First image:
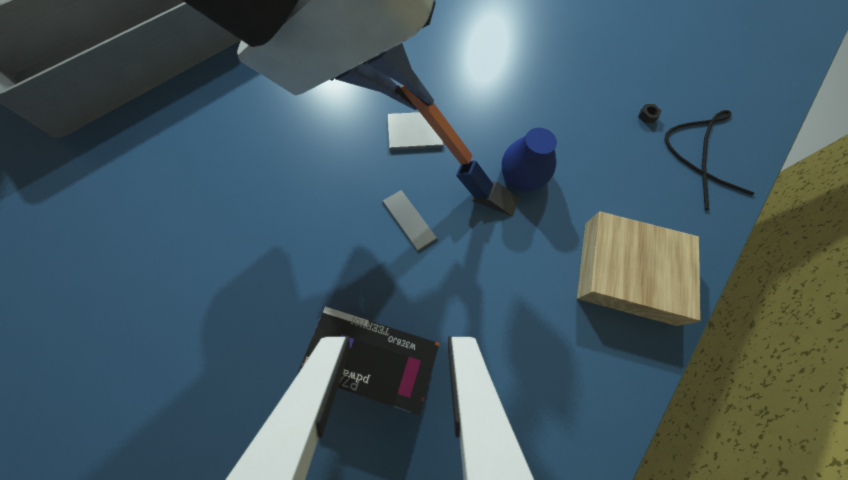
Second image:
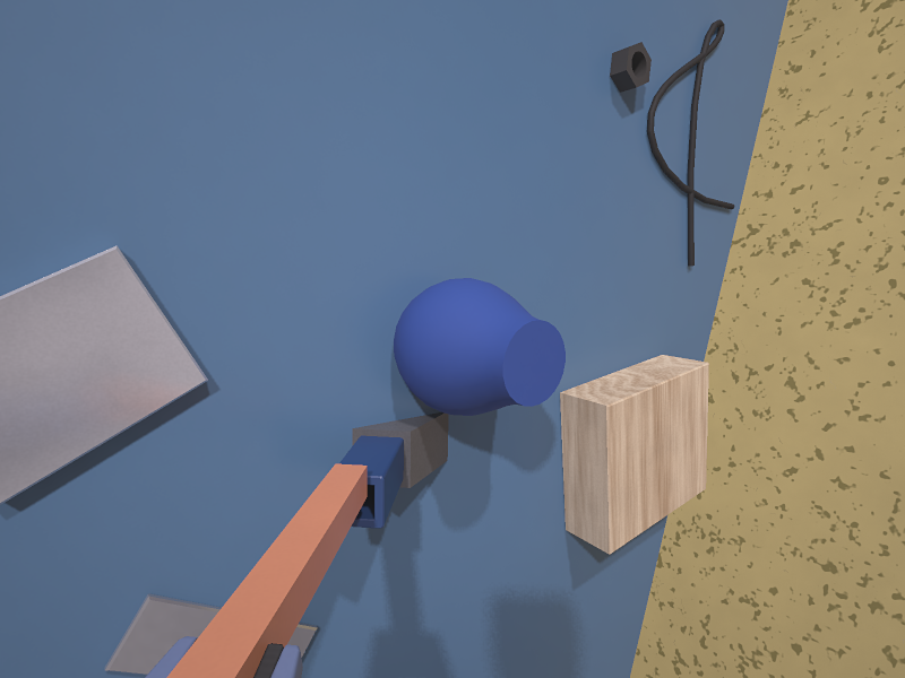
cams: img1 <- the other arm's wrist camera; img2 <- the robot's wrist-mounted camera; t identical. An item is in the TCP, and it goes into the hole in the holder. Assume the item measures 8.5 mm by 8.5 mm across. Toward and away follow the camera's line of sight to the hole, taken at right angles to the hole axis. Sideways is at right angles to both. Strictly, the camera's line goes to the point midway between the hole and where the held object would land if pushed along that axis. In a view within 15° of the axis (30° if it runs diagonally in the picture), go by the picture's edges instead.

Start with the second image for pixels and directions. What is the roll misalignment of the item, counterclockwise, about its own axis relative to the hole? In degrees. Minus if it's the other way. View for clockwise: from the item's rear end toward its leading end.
0.0
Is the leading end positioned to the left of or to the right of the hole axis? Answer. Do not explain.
left
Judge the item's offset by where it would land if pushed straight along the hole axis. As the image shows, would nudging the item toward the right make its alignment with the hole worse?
No
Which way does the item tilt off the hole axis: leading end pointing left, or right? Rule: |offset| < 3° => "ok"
ok
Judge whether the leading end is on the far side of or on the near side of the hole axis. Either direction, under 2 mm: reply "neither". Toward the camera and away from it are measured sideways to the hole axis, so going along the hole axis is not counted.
near side
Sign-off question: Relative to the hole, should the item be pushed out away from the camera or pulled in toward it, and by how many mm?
Out away from the camera, 6 mm
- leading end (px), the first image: [467, 160]
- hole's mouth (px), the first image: [465, 167]
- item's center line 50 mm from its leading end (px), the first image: [432, 114]
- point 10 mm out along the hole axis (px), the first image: [459, 159]
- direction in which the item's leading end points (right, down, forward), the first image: [0.58, 0.52, 0.63]
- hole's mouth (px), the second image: [356, 501]
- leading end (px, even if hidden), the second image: [351, 479]
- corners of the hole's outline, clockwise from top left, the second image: [338, 483], [374, 485], [374, 519], [338, 517]
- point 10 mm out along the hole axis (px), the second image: [345, 520]
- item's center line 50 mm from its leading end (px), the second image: [270, 604]
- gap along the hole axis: 1 mm
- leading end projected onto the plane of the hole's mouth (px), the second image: [353, 477]
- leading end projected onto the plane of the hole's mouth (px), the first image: [467, 161]
